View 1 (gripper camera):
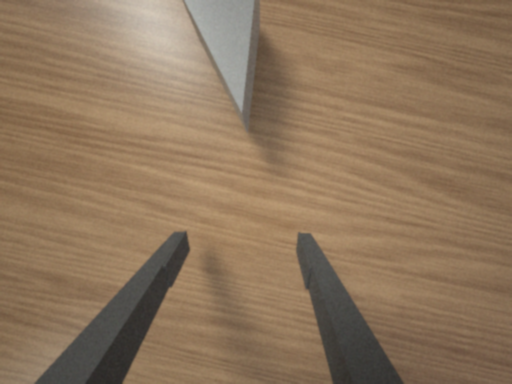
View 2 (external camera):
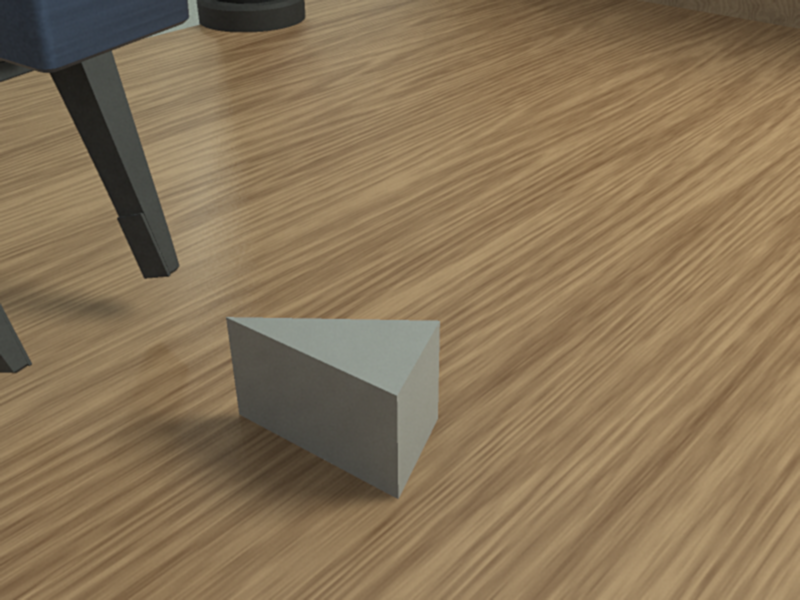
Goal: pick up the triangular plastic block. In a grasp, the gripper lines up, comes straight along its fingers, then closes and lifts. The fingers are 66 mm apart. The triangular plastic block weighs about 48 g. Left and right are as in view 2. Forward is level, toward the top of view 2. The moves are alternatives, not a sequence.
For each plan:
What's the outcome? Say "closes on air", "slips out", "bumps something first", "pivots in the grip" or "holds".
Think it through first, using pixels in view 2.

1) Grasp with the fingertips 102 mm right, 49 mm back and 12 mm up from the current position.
Open fingertips: (301, 431) and (414, 320)
Their height above the table: 29 mm
Way in: clear.
The fingers overlap it by 15 mm from their tips.
Width at the pads: 32 mm
Once gripped, the pads press on it about 15° from head-on.
Weight: about 48 g
Center of mass: (354, 394)
The pads can hold that.
Answer: holds

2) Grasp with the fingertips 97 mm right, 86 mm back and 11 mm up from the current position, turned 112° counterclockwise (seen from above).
Open fingertips: (228, 443) and (460, 463)
Their height above the table: 28 mm
Way in: clear.
Between the pads: nothing. They close 5 mm to the side of it.
Answer: closes on air

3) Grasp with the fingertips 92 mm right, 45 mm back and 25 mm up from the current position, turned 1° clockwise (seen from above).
Open fingertips: (265, 385) and (388, 282)
Their height above the table: 41 mm
Way in: clear.
The fingers overlap it by 1 mm from their tips.
They meet a corner or a slope.
That's too steep for friction to hold.
Answer: slips out
